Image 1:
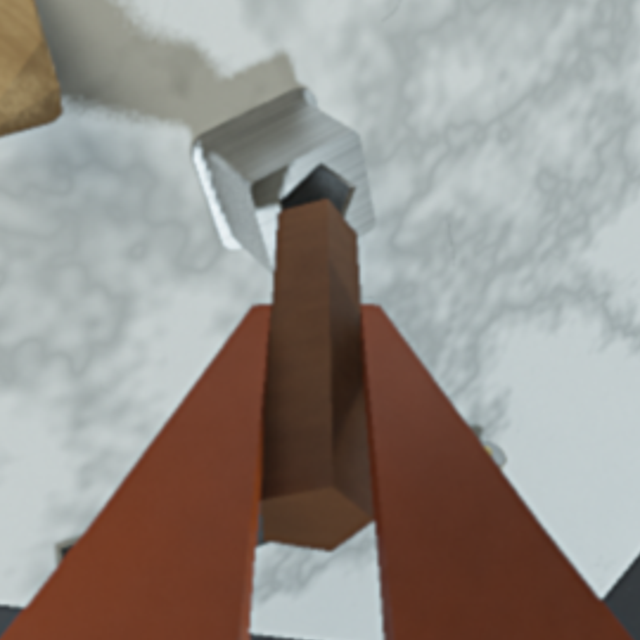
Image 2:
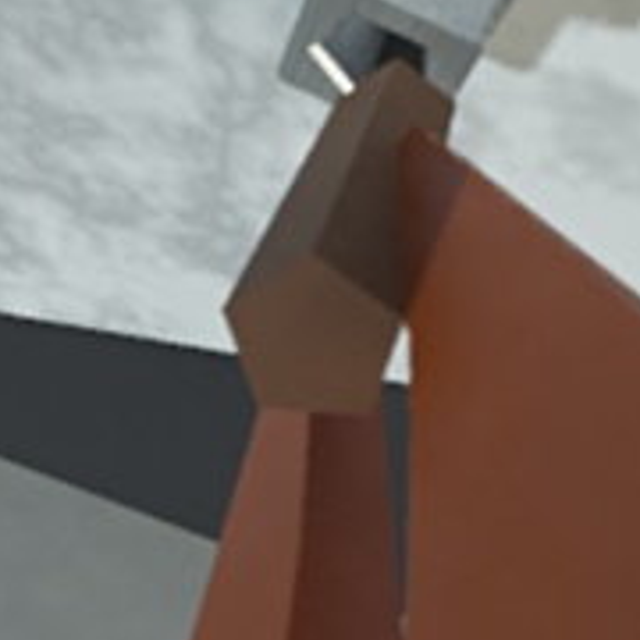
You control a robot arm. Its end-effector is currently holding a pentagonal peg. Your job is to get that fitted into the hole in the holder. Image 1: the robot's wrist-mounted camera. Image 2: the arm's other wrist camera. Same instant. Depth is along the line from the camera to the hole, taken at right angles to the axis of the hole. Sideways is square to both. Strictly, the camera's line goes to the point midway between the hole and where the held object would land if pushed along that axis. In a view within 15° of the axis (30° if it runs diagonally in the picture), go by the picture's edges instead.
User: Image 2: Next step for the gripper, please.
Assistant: Tilt the pentagonal peg's rear end 33° away from the camera, pivoting on its tip. Turn it 11° counterclockwise, as seen from its rear end. Move the pentagonal peg 5.1 mm left and 7.1 mm away from the camera. Then push it straight in.
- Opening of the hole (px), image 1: (317, 207)
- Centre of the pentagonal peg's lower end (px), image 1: (313, 233)
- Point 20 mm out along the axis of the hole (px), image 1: (382, 257)
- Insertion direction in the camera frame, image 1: [-0.54, -0.48, 0.69]
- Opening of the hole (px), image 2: (374, 63)
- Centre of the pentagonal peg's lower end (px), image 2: (396, 118)
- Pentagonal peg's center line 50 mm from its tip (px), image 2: (321, 320)
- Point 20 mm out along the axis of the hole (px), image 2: (318, 185)
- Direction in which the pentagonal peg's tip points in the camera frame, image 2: [0.13, -0.34, 0.93]
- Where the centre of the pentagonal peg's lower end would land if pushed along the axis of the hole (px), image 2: (428, 46)
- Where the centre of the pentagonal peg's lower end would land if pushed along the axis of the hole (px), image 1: (276, 204)
